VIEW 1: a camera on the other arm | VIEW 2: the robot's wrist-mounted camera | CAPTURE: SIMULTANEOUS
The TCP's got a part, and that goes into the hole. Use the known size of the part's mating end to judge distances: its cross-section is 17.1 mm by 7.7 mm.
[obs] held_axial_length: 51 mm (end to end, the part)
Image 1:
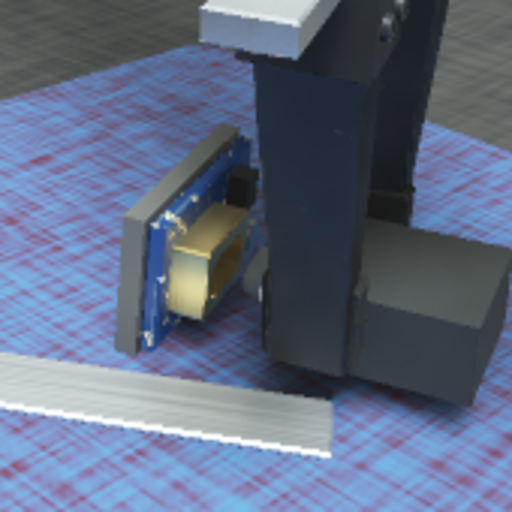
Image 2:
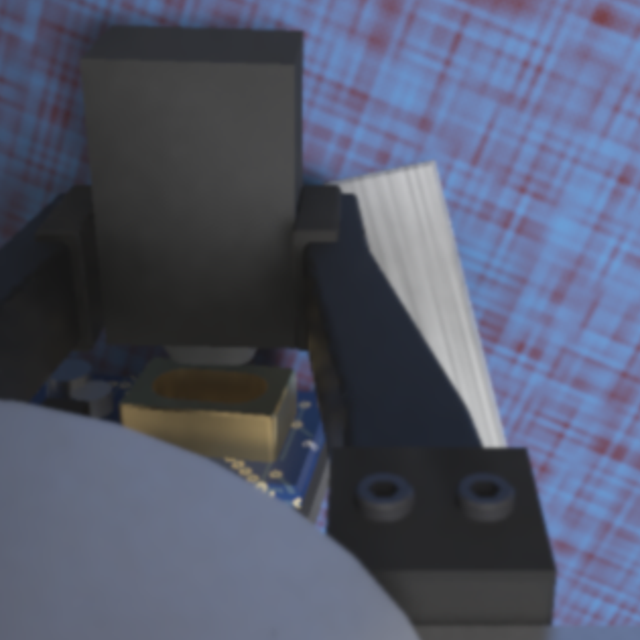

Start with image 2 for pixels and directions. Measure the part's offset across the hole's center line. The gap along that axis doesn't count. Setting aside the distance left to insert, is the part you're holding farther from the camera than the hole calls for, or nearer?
Nearer
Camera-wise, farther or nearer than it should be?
Nearer
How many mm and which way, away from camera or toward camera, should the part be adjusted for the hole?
2 mm away from the camera.
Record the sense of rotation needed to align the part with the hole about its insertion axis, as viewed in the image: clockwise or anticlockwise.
clockwise
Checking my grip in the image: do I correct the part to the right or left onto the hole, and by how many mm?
Left, 1 mm
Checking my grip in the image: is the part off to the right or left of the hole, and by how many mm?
Right, 1 mm
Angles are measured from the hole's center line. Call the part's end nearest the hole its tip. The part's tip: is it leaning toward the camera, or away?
away
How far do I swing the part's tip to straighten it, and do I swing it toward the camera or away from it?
3°, toward the camera
